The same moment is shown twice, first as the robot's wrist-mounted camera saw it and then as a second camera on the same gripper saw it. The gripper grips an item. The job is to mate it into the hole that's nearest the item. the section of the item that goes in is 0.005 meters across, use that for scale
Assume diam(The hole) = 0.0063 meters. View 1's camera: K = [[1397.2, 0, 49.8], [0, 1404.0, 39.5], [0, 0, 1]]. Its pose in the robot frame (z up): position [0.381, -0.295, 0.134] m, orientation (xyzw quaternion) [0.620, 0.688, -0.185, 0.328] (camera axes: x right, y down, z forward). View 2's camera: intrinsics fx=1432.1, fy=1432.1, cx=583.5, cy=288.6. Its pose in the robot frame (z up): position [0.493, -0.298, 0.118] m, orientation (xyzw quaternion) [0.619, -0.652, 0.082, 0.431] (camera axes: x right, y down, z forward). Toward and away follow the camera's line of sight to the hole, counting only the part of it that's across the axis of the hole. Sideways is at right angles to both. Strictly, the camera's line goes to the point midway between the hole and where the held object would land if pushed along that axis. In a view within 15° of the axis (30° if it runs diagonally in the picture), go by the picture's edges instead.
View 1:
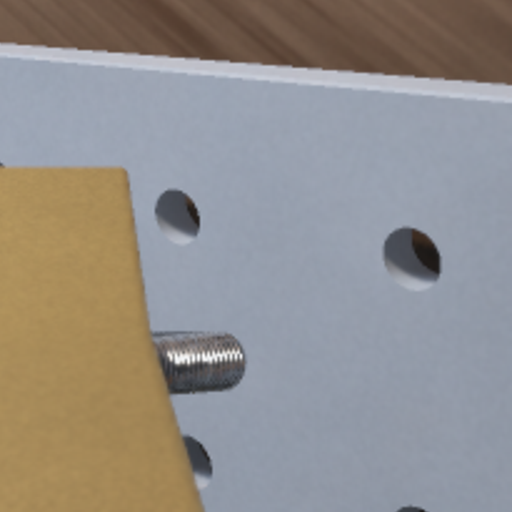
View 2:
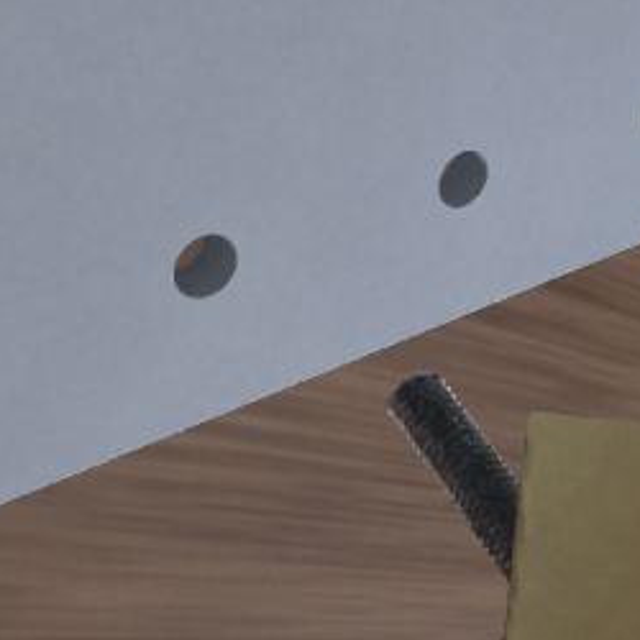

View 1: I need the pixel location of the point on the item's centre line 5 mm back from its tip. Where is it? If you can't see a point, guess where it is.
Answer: [190, 362]
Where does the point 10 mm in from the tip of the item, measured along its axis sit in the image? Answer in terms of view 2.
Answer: [481, 486]
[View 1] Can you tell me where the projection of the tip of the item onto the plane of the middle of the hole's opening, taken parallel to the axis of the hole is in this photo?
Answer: [390, 270]
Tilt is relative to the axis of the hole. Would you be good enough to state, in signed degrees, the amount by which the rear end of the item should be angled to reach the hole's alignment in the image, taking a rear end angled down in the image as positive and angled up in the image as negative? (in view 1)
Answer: +13°
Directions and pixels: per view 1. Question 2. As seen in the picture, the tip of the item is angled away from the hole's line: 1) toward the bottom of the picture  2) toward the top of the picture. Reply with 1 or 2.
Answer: 1
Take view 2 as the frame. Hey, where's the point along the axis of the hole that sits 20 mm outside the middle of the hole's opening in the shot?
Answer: [329, 369]
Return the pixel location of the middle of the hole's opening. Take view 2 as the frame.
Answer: [205, 266]
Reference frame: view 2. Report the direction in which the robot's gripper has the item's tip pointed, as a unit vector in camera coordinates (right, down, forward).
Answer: [-0.57, -0.68, 0.46]
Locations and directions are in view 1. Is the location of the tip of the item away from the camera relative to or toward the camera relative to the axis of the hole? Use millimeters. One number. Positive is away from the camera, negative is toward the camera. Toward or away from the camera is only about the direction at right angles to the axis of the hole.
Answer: 2.8
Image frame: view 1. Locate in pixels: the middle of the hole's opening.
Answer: [411, 259]
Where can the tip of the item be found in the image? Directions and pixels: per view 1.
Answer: [222, 360]
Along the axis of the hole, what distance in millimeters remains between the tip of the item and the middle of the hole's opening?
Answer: 28.2 mm
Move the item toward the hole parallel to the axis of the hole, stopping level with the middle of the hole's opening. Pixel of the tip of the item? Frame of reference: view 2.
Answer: [227, 243]
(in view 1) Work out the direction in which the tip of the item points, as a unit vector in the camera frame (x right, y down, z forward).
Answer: [0.63, 0.15, 0.76]
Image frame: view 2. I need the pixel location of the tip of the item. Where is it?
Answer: [412, 391]
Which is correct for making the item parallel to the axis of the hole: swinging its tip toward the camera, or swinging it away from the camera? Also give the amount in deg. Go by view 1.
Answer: 13° toward
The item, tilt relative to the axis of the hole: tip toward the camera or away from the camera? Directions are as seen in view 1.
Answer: Away
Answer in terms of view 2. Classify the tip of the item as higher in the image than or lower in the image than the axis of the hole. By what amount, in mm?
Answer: 2.8 mm higher
